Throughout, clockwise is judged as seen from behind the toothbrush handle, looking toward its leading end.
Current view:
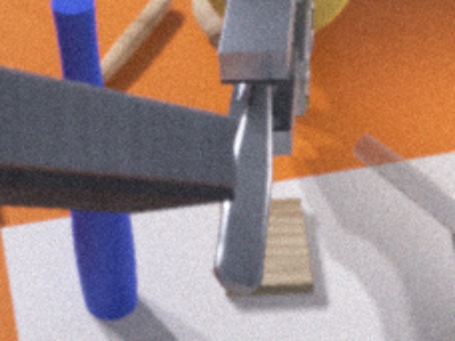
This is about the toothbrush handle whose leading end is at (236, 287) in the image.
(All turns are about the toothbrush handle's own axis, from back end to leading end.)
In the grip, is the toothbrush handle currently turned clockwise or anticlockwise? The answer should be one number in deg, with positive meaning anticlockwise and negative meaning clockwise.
22

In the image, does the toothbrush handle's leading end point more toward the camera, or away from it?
Toward

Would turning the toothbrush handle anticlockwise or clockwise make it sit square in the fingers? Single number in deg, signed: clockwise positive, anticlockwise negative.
22
